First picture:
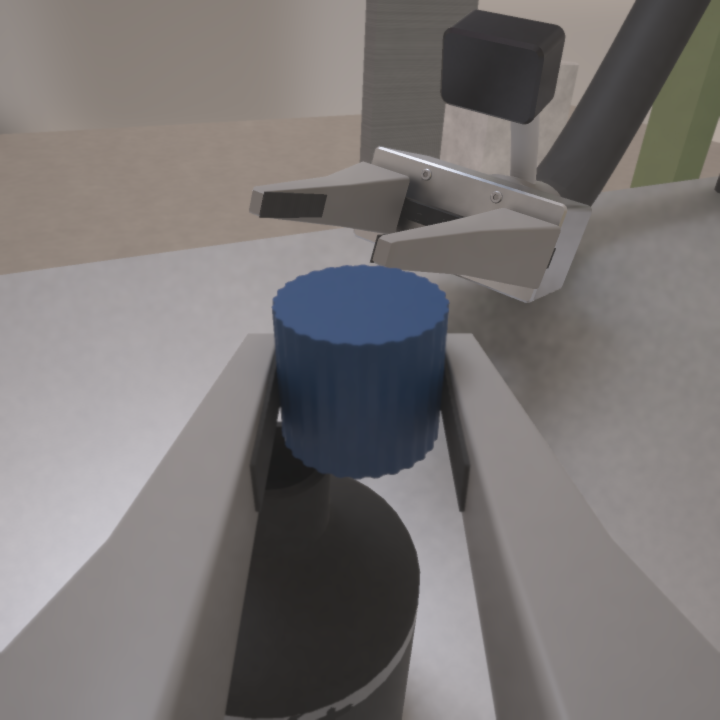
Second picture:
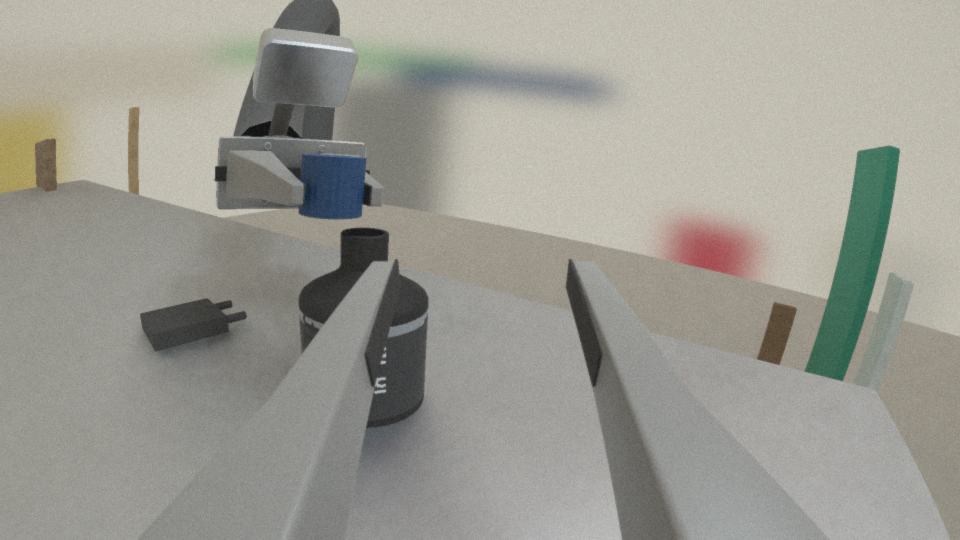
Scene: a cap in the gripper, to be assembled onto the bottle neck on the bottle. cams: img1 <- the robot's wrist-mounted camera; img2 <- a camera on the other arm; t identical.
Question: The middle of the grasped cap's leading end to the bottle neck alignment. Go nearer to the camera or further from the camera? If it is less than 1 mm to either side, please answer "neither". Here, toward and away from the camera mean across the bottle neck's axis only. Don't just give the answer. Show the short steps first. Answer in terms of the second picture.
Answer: The second picture: lower end at [330, 214], bottle neck at [364, 232]
The first picture: lower end at [360, 425], bottle neck at [272, 455]
Let g be the gap along the axis, d the offset away from the second picture's camera, and s the offset to the right in the second picture
s ≈ -15.0 mm
In the second picture it looks 7.2 mm out along the axis: 0.98 g + 0.21 d + 0.01 s = 7.2
In the first picture it looks 4.2 mm out along the axis: 0.76 g - 0.59 d + 0.28 s = 4.2
Solving: g = 8.3 mm, d = -3.6 mm
Final answer: Further

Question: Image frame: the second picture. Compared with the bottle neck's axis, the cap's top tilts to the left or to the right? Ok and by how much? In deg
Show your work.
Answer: Lower end at [330, 214]
20 mm back along its center line: [333, 165]
If it were straight, that would be at [331, 165]
The difference has a component of 1.9 px to the right
At about 2.43 px/mm, that's 1.9 / 2.43 = 0.8 mm
Its top leans asin(0.8 / 20) = 2° that way, so its lower end points to the left
Final answer: Right, 2°

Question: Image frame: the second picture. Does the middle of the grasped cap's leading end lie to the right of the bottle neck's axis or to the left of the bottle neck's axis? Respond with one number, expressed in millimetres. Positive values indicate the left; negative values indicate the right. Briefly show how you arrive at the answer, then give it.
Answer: Lower end at [330, 214], bottle neck at [364, 232]
Gap along the axis ≈ 8.2 mm
Pushed straight on, it lands at [329, 233]
Its miss has a component of 35.2 px to the left
Scale that way ≈ 2.34 px/mm
Offset = 35.2 / 2.34 = 15.0 mm
Final answer: 15.0
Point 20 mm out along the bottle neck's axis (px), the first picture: [268, 361]
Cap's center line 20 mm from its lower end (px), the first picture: [360, 322]
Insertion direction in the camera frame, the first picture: [-0.04, 0.85, 0.53]
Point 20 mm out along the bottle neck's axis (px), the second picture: [366, 185]
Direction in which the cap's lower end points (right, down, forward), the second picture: [-0.13, 0.95, 0.27]
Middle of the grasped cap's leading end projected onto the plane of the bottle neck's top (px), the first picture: [358, 461]
